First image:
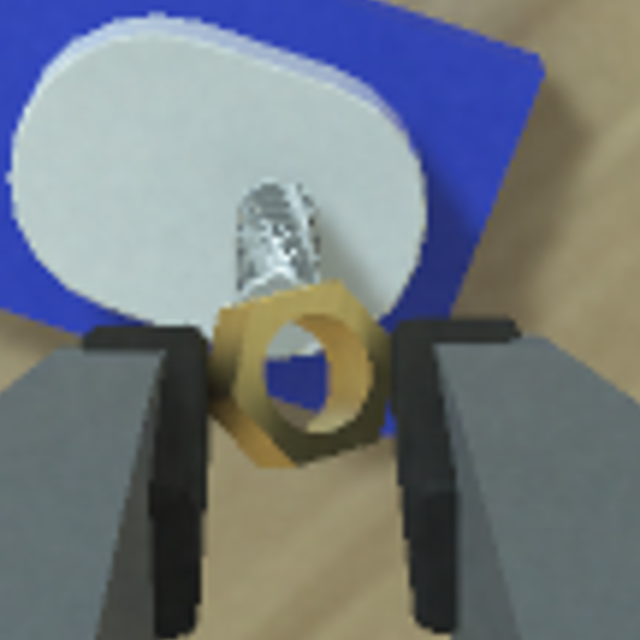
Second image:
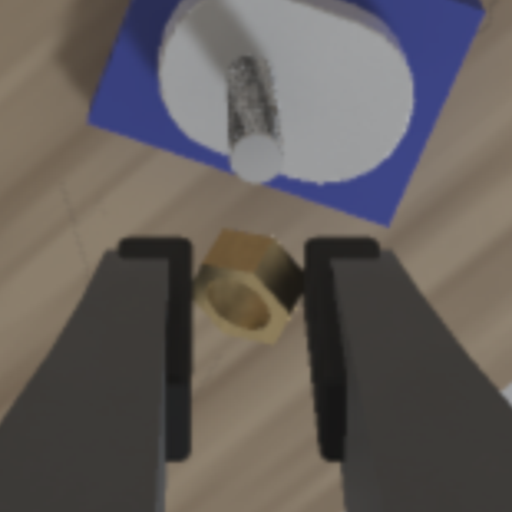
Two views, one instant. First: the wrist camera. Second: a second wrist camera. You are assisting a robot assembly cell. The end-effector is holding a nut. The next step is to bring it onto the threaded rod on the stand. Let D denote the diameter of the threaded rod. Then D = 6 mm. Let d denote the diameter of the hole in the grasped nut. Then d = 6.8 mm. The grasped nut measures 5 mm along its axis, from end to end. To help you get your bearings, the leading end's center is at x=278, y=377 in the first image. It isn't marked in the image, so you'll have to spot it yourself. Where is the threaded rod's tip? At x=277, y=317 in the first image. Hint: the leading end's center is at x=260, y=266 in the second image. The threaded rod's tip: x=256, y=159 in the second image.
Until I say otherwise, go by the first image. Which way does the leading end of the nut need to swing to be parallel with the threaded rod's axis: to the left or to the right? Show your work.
Leading end at x=278, y=377
10 mm back along its center line: x=357, y=367
If it were straight, that would be at x=278, y=439
The difference has a component of 78.5 px to the right
At about 18.2 px/mm, that's 78.5 / 18.2 = 4.3 mm
Its tail end leans asin(4.3 / 10) = 25° that way, so its leading end points to the left
Final answer: right
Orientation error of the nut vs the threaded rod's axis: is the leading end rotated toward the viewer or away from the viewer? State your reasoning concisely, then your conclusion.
Leading end at x=278, y=377
10 mm back along its center line: x=357, y=367
If it were straight, that would be at x=278, y=439
The difference has a component of 60.7 px toward the viewer
At about 17.07 px/mm, that's 60.7 / 17.07 = 3.6 mm
Its tail end leans asin(3.6 / 10) = 21° that way, so its leading end points away from the viewer
Final answer: away
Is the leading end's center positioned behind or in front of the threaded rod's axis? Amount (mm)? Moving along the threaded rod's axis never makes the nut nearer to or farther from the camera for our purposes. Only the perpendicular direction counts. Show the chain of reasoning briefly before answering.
The first image: leading end at x=278, y=377, threaded rod at x=277, y=317
The second image: leading end at x=260, y=266, threaded rod at x=256, y=159
Let g be the gap along the axis, d the offset away from the first image's camera, and s the offset to the right in the first image
s ≈ 0.1 mm
In the first image it looks 3.5 mm out along the axis: 0.31 g + 0.95 d = 3.5
In the second image it looks 10.3 mm out along the axis: 0.42 g - 0.9 d - 0.09 s = 10.3
Solving: g = 19.1 mm, d = -2.5 mm
Final answer: 2.5 mm in front
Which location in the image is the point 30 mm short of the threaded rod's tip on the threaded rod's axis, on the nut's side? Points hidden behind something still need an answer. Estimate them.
x=277, y=489
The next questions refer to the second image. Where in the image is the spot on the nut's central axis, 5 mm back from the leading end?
x=238, y=303
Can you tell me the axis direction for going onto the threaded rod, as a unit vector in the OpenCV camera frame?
[0.00, -0.29, 0.96]
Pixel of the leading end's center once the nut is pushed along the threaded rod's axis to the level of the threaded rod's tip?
x=254, y=181
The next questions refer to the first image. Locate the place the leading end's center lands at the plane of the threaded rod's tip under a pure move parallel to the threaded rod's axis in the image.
x=278, y=279
